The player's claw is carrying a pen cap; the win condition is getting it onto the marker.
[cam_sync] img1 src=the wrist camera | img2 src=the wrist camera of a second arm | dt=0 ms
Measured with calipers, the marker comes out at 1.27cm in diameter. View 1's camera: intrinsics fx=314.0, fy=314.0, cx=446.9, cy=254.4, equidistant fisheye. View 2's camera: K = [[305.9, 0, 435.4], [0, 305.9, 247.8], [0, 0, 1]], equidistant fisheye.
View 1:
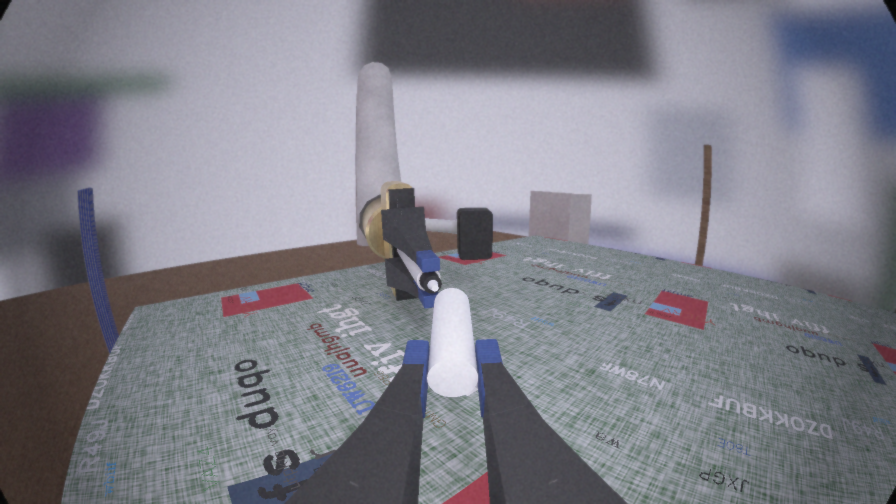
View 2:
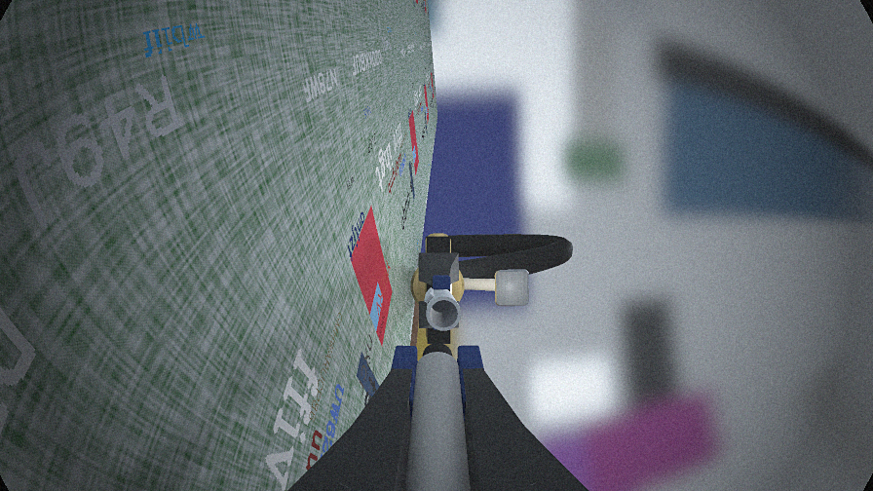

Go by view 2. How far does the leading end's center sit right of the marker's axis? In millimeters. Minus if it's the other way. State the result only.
3
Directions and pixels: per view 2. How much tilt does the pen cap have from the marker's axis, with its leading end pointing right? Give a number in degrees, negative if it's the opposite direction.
1
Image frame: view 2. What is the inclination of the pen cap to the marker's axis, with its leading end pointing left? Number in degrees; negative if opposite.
-1
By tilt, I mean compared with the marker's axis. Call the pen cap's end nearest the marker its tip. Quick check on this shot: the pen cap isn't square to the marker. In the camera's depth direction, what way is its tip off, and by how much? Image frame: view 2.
Toward the camera, 18°
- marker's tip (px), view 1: (435, 288)
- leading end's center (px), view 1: (451, 303)
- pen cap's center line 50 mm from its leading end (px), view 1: (452, 366)
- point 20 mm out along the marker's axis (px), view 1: (445, 302)
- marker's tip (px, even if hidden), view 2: (437, 347)
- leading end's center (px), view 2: (443, 313)
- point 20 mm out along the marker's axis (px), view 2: (437, 323)
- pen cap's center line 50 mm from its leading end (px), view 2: (440, 301)
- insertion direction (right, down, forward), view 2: [0.00, 0.26, -0.96]
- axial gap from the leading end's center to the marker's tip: 29 mm
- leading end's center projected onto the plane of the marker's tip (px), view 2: (445, 346)
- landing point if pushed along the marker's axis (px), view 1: (435, 283)
